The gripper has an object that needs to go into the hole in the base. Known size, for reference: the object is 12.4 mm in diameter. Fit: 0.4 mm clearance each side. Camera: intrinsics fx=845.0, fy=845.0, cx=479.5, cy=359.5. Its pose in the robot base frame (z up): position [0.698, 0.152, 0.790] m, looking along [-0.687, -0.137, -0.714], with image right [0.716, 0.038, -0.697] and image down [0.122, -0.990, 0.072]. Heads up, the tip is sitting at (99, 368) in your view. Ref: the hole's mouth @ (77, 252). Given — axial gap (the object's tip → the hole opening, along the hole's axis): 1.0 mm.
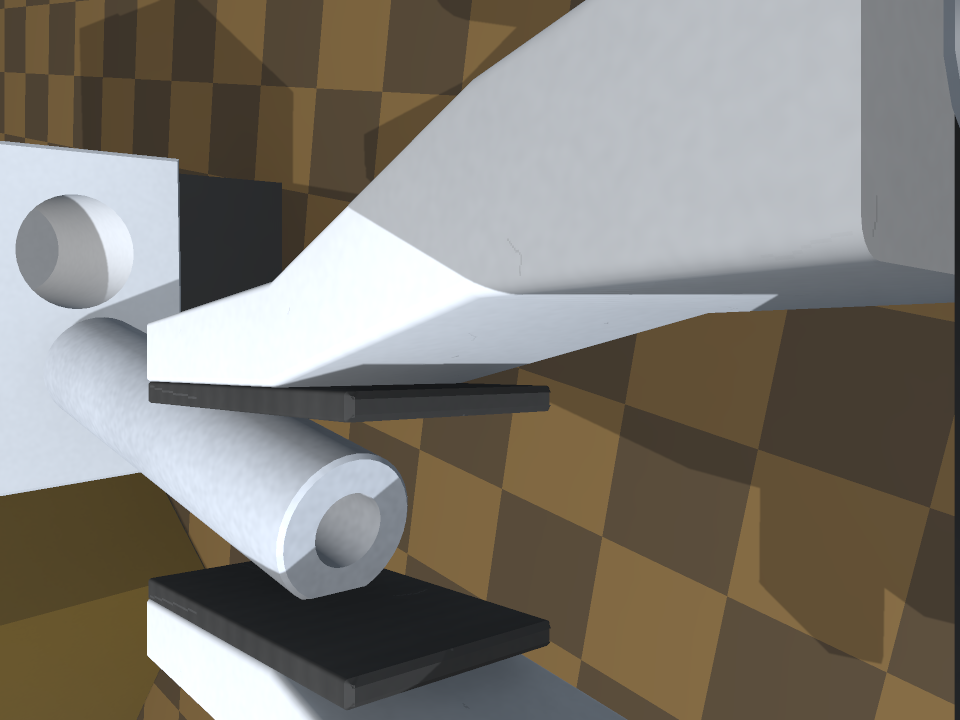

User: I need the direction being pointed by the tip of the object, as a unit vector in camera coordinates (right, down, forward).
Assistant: [-0.69, -0.24, 0.68]
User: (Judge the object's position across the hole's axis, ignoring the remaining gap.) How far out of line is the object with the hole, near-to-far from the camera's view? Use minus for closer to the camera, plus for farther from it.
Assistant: +4.7 mm
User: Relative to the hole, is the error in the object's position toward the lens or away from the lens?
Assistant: Away from the lens
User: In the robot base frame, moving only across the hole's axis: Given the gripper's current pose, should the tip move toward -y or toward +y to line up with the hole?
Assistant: +y
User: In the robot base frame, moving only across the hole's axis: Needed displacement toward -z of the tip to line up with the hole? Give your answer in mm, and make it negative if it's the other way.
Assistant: -1.8
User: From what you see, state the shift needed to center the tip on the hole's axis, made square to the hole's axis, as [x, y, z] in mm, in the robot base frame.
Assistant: [-0.1, 13.6, 1.8]
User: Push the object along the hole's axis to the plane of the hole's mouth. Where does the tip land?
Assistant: (96, 367)
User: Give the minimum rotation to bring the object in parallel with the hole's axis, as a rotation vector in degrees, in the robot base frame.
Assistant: [0, 1, 7]
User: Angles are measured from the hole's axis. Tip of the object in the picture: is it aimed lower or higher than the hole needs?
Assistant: higher
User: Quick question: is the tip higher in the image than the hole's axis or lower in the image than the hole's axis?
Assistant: Lower
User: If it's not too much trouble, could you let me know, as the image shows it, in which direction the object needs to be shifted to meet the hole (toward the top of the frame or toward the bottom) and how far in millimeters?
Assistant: Toward the top of the frame, 12.9 mm
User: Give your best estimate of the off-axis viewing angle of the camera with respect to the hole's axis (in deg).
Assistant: 20.6
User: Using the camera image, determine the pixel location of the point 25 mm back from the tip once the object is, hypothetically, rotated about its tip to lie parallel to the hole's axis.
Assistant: (203, 399)
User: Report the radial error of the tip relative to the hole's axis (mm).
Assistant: 13.7
